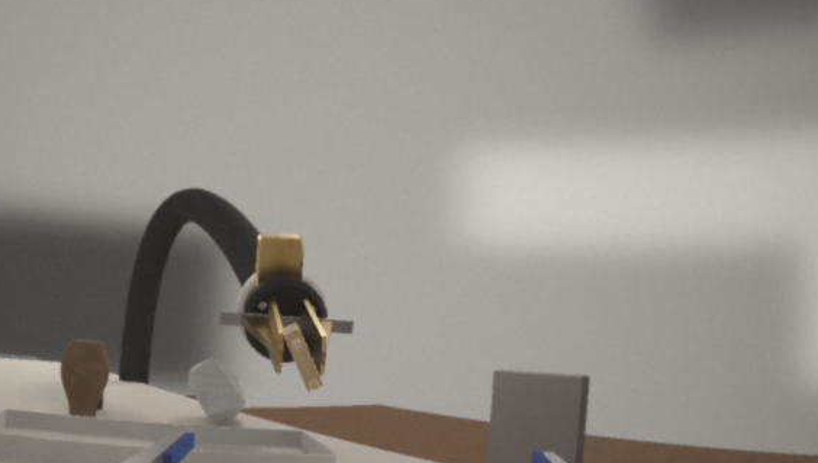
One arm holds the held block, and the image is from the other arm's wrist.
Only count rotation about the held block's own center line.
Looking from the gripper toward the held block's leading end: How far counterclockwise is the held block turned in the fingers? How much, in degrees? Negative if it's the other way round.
-27

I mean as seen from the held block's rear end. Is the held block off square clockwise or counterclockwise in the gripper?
Clockwise

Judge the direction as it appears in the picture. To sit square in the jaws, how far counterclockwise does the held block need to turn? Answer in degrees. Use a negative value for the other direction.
-27

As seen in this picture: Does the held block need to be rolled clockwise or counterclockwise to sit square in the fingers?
Clockwise
